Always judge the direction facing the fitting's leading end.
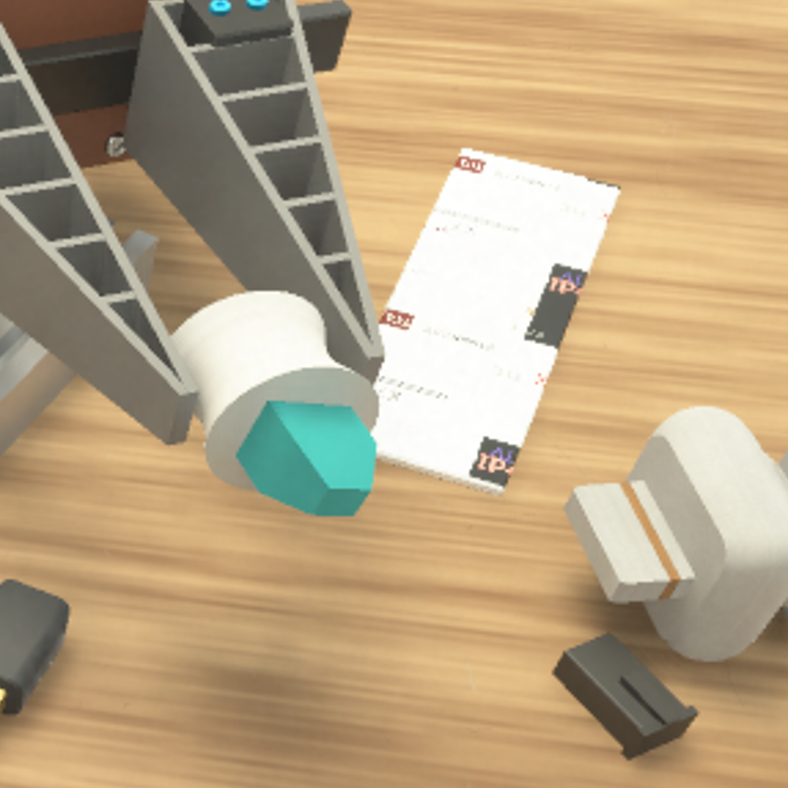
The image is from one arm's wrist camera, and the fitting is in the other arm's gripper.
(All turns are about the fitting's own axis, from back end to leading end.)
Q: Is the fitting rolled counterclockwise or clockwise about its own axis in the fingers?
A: Clockwise
